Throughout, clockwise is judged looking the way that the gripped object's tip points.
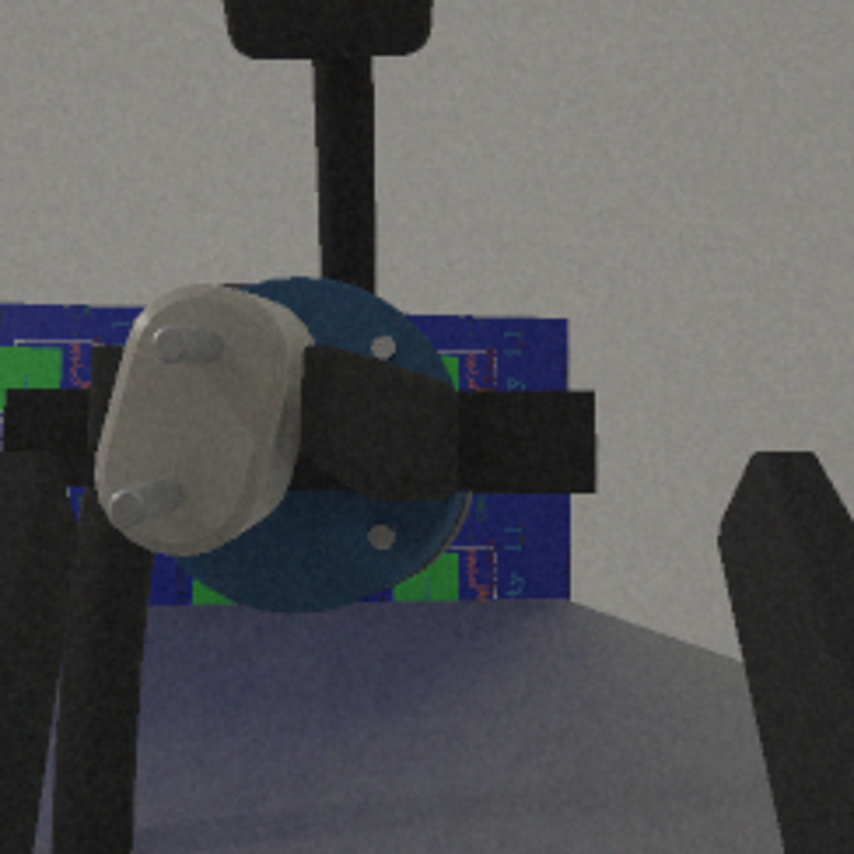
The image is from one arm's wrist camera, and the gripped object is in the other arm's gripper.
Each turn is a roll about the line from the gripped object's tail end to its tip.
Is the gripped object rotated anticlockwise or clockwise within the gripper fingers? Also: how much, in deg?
14.9 degrees anticlockwise
